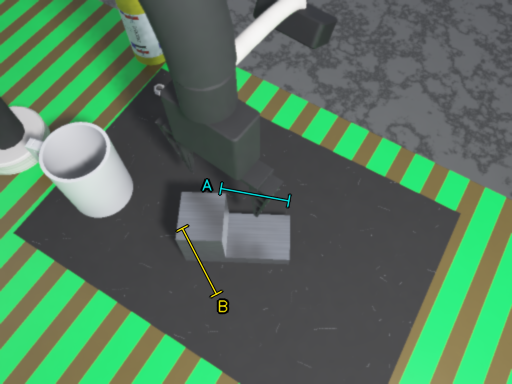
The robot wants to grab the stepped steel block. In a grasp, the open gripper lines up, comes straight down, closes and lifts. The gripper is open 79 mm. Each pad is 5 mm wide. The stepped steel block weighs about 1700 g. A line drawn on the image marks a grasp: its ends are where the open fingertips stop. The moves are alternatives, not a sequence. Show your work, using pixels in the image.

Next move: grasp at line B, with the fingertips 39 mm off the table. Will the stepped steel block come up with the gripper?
Open fingertips: (182, 228) and (216, 294)
Way in: a finger hits the stepped steel block at (178, 217).
Answer: No.

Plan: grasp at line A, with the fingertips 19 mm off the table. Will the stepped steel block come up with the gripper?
Open fingertips: (220, 188) and (288, 200)
Way in: clear.
Between the pads: nothing. They close 25 mm to the side of it.
Answer: No
